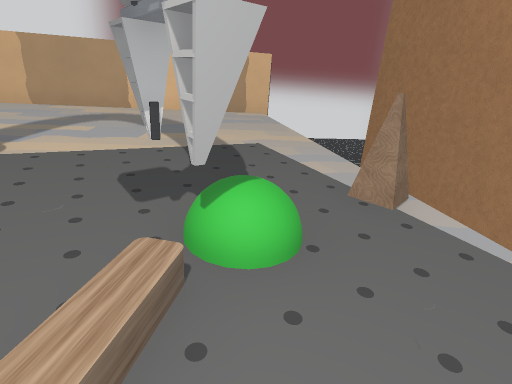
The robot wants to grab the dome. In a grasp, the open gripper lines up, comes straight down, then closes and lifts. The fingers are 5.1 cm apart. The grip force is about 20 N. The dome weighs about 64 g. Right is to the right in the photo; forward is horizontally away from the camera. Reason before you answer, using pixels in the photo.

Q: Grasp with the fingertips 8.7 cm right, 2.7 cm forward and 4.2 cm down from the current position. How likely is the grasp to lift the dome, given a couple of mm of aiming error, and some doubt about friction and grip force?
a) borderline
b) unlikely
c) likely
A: Open fingertips: (290, 196) and (346, 224)
Their height above the table: 1.3 cm
Way in: clear.
Between the pads: nothing. They close 1.1 cm to the side of it.
Answer: b
